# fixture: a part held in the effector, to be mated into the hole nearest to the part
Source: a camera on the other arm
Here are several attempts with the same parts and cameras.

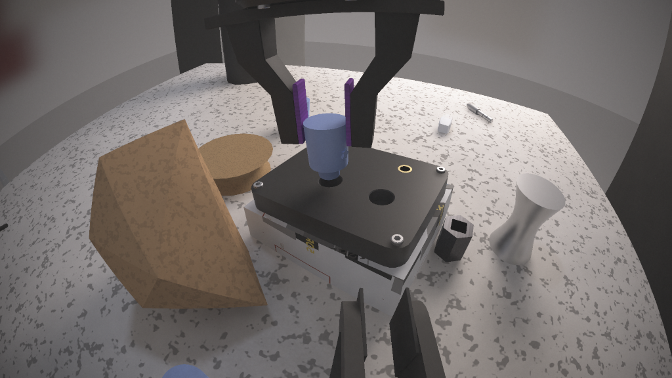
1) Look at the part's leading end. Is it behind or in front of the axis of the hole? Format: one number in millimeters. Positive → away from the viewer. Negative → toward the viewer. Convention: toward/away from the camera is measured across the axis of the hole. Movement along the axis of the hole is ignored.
-4
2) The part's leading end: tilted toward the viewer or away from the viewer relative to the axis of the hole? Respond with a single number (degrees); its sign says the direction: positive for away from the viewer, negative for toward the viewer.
0
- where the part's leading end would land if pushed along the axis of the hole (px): [330, 183]
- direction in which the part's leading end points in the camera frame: [0.04, 0.81, 0.58]

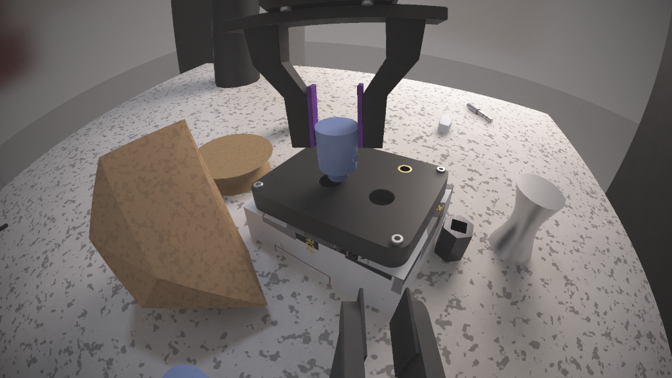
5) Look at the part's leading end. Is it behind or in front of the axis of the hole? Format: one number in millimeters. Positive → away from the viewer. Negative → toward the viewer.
-1
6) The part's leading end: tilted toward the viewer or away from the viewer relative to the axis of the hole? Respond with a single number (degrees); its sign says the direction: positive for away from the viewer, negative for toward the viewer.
3
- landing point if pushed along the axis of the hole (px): [338, 180]
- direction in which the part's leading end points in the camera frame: [0.01, 0.79, 0.61]

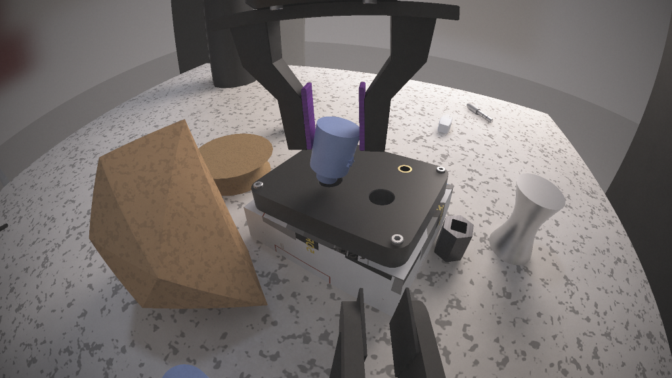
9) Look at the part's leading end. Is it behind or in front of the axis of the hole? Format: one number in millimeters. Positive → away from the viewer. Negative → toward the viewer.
-6
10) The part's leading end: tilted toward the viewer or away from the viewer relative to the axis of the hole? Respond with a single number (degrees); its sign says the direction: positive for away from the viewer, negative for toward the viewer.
3
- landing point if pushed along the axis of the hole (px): [327, 186]
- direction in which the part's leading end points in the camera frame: [-0.23, 0.77, 0.59]

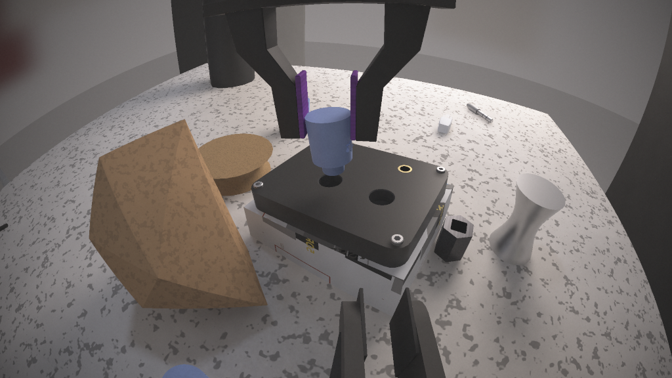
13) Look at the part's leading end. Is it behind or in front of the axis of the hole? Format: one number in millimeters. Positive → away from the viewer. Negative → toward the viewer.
-7
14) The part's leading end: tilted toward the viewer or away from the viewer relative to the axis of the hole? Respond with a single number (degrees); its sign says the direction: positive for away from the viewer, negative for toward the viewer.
0
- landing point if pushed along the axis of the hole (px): [334, 187]
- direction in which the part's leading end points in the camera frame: [0.07, 0.82, 0.57]

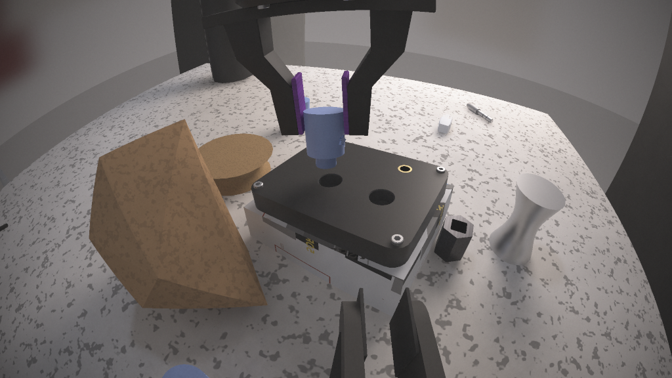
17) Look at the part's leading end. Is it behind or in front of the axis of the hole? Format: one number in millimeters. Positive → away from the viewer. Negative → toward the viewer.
3
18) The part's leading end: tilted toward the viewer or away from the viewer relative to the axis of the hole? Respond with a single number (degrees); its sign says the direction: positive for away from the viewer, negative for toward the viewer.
-9
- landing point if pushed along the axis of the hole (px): [327, 177]
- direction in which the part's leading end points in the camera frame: [0.01, 0.90, 0.45]

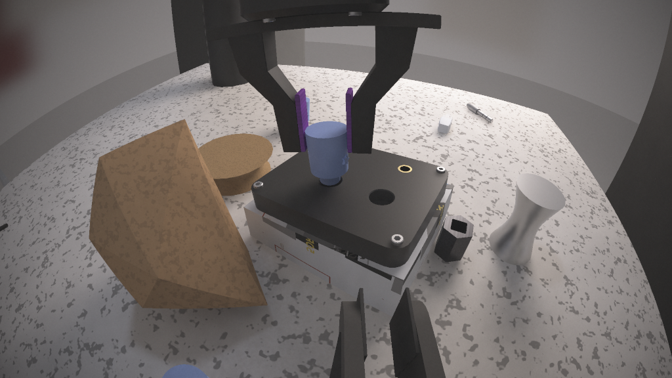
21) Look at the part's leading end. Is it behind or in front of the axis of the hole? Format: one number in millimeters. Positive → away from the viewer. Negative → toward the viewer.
0
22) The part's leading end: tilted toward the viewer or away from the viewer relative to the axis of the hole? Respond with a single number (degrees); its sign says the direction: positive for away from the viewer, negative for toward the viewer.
0
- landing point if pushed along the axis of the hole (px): [330, 180]
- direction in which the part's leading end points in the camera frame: [0.04, 0.81, 0.58]

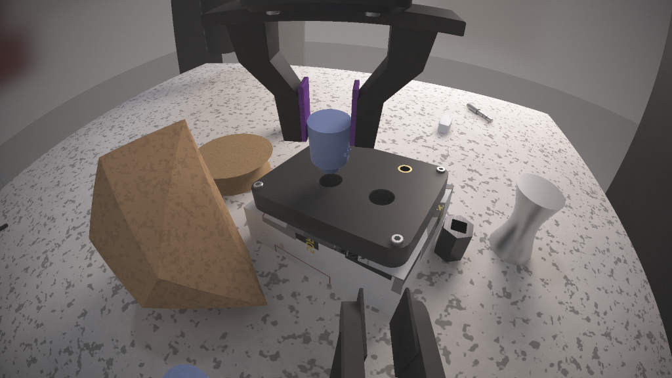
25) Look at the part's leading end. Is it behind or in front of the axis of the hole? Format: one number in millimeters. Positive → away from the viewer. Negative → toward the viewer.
3
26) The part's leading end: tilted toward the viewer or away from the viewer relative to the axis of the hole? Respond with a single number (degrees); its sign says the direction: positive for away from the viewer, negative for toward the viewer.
11
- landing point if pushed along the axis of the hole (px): [330, 177]
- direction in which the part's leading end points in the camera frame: [-0.02, 0.69, 0.73]

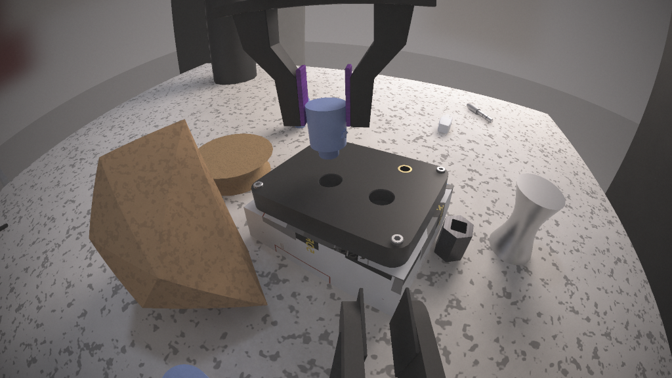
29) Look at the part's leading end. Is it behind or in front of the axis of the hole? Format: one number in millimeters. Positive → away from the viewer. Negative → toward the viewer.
10
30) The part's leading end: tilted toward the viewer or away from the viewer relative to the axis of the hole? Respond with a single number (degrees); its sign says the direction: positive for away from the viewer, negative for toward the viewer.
1
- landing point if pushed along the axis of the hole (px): [330, 170]
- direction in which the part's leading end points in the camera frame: [0.03, 0.80, 0.59]
